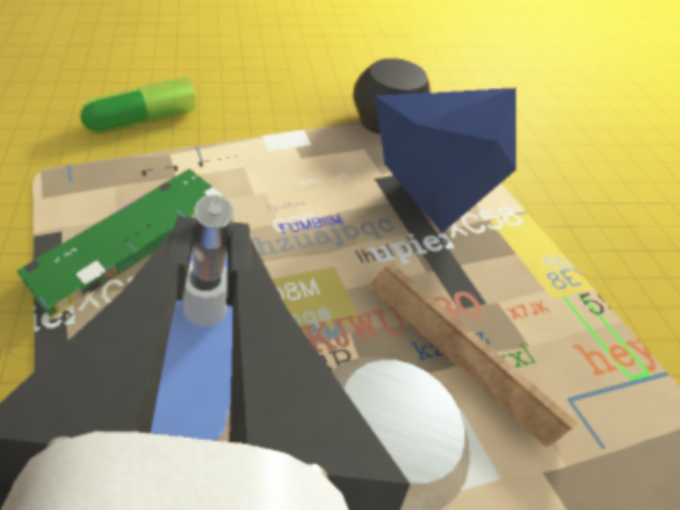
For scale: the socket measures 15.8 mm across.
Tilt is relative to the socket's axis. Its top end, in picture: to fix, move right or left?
left

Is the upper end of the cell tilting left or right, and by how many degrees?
Right, 2 degrees

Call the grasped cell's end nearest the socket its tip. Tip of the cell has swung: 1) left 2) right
1

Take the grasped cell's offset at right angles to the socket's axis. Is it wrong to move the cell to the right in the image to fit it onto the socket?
Yes

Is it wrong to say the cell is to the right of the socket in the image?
No

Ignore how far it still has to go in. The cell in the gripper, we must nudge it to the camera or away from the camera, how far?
Away from the camera, 3.4 mm.

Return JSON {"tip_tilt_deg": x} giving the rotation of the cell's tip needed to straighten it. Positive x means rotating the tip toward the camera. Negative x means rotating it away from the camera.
{"tip_tilt_deg": 10}

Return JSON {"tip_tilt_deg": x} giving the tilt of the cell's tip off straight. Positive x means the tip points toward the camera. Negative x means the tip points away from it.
{"tip_tilt_deg": -10}

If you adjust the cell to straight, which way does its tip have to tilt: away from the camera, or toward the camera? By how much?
Toward the camera, 10 degrees
